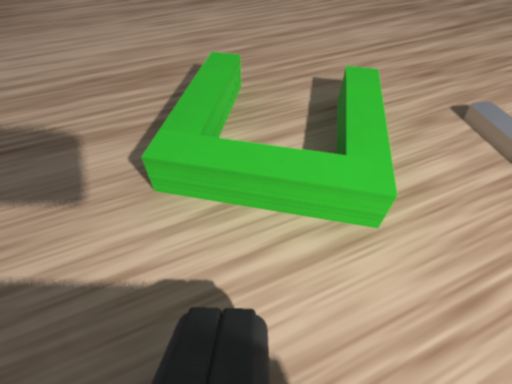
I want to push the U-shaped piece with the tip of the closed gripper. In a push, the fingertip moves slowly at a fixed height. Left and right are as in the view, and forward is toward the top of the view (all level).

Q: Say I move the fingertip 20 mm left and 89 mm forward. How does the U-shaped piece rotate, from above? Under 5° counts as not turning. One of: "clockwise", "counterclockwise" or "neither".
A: clockwise

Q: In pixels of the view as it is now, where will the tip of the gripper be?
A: (195, 147)

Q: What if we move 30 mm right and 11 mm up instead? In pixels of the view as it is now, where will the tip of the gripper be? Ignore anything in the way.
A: (321, 322)

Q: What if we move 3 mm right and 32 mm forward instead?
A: (236, 243)

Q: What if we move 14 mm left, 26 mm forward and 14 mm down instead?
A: (195, 274)
